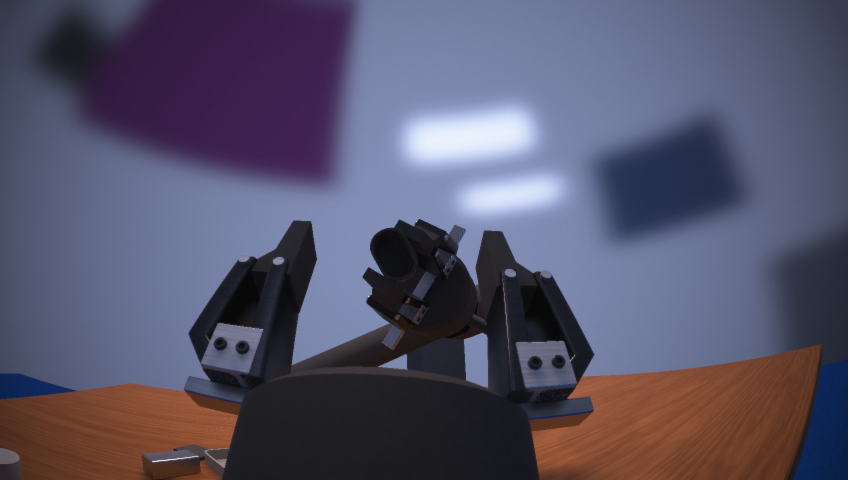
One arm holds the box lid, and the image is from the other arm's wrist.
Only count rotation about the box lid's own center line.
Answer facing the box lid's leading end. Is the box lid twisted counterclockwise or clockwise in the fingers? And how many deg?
Clockwise, 28°
